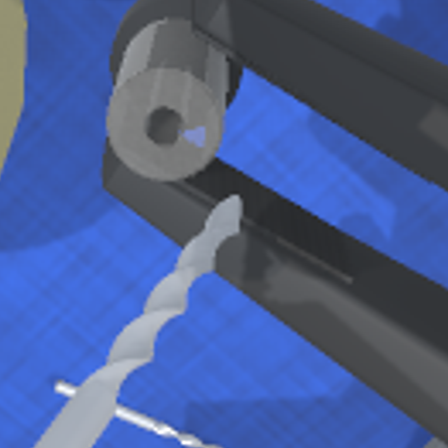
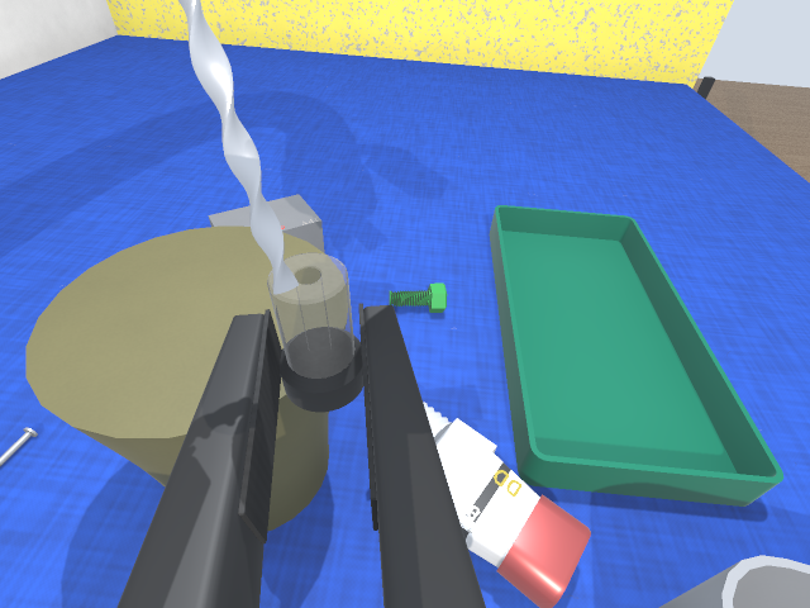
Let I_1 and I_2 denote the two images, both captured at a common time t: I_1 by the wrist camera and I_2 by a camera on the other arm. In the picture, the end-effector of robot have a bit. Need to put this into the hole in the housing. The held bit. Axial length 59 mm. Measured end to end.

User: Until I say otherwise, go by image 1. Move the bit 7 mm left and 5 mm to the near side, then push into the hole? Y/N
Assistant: No. Swing the bit's rear end 15° right, pivoting on its leading end. Then make that move, and guide it straight in.
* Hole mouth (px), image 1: (164, 127)
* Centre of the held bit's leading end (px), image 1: (234, 210)
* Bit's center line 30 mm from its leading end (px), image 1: (111, 380)
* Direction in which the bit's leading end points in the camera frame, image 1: [0.31, -0.54, 0.79]
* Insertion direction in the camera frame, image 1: [0.04, -0.56, 0.82]
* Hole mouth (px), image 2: (307, 274)
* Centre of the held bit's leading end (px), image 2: (286, 288)
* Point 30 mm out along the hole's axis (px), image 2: (261, 8)
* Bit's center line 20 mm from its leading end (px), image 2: (220, 93)
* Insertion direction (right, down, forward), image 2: [-0.02, 0.73, 0.69]
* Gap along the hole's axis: 5 mm
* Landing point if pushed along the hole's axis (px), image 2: (293, 321)
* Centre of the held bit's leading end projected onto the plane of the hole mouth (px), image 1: (235, 187)

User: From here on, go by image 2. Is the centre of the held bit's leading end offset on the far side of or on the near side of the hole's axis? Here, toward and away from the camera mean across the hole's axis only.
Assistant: Near side

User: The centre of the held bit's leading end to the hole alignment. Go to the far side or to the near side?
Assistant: Far side

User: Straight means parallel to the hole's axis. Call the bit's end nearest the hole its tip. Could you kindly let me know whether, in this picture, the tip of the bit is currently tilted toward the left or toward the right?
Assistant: The tip is tilted toward the right.
